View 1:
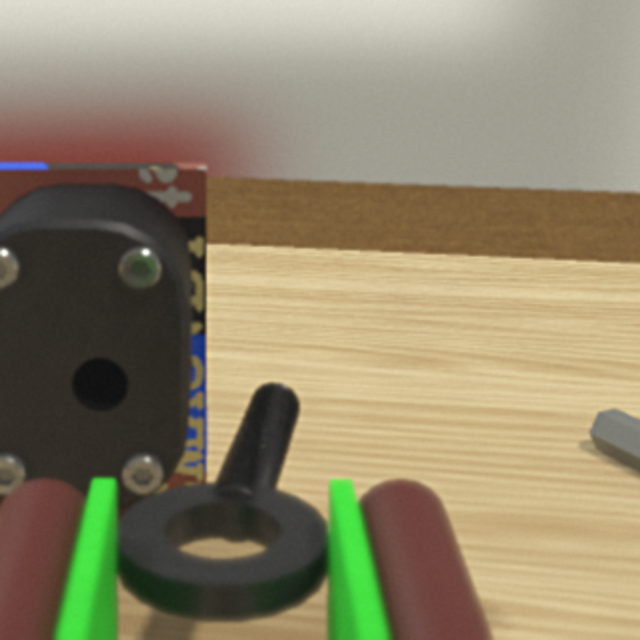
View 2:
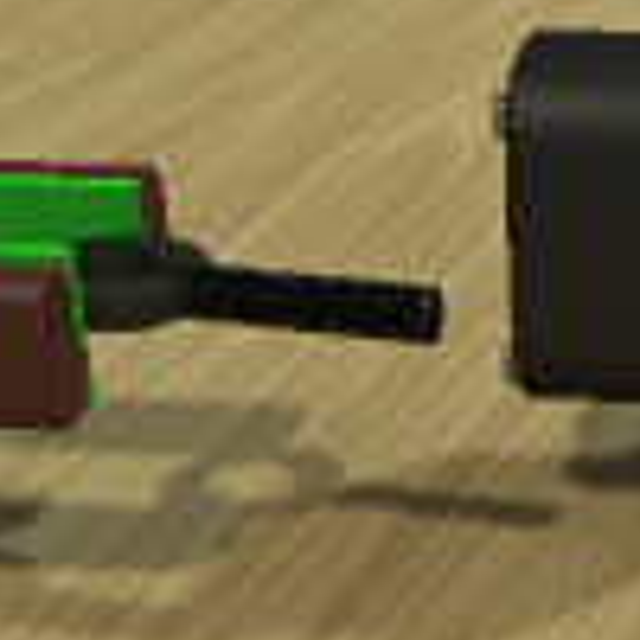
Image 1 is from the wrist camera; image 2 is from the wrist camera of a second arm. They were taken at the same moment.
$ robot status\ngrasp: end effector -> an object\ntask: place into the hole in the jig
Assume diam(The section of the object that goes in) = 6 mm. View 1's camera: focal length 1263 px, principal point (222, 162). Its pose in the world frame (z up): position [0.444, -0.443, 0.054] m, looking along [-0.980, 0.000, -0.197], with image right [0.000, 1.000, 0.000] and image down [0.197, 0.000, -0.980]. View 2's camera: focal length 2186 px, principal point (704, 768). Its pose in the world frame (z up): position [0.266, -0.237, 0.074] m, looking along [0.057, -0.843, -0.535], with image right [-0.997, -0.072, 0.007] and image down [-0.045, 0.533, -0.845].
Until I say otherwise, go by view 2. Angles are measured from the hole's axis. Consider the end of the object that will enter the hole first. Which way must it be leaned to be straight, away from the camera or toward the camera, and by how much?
Away from the camera, 10°
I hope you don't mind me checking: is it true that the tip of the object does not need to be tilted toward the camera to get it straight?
Yes
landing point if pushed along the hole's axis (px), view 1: (273, 387)
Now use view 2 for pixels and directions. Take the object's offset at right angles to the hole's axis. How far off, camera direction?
19.4 mm too close to the camera.
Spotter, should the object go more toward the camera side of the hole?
No
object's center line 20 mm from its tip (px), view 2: (244, 296)
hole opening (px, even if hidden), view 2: (522, 243)
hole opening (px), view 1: (100, 384)
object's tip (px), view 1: (275, 405)
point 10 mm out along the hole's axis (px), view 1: (91, 417)
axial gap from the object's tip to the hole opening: 5.5 mm
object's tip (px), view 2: (435, 316)
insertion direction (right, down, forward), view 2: [1.00, 0.04, -0.06]
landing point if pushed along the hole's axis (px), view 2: (491, 318)
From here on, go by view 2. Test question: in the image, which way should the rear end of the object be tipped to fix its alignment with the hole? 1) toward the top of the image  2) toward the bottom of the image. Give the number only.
2
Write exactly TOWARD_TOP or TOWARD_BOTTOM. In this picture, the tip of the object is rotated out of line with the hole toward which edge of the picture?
TOWARD_BOTTOM
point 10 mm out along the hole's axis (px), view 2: (427, 240)
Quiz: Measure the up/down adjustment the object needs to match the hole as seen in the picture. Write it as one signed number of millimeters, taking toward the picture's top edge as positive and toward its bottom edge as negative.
+7.4 mm
